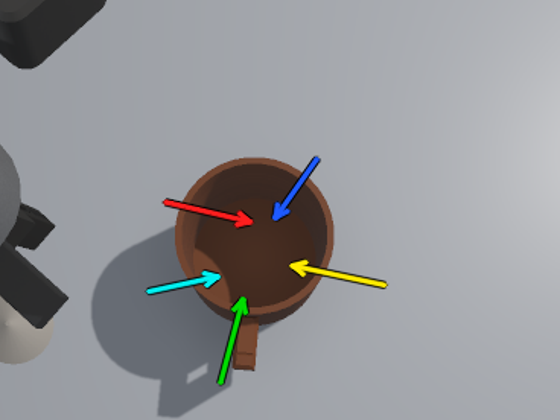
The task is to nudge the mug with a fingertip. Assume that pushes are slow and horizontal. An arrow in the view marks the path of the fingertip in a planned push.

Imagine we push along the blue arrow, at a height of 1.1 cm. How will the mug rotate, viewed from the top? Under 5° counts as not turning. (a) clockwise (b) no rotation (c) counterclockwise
b
